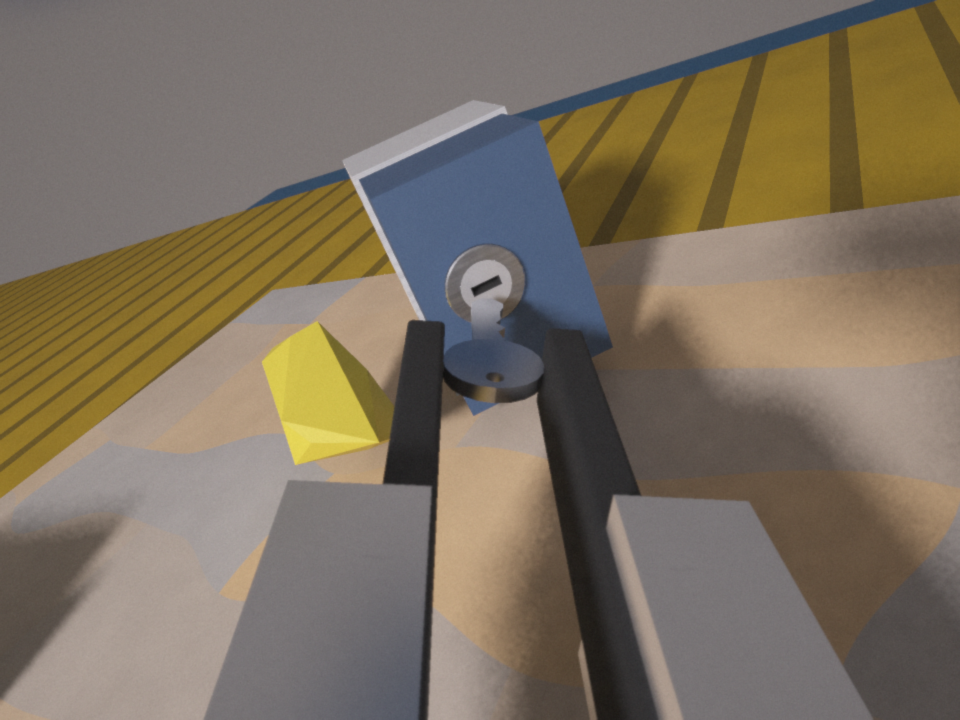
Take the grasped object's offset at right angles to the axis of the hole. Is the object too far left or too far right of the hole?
left
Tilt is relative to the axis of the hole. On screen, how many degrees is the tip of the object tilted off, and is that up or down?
5°, up
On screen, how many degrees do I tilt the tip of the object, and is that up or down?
5°, down
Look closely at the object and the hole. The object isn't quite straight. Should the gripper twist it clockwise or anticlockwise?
anticlockwise
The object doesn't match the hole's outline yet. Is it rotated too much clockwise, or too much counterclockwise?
It's rotated too much clockwise.
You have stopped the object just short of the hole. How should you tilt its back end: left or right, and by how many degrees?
Right, 13°
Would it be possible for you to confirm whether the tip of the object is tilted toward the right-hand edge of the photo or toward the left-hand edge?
It is tilted toward the right-hand edge.
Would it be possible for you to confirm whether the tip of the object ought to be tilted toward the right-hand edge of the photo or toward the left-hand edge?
It ought to be tilted toward the left-hand edge.
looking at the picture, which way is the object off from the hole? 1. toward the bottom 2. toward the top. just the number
1
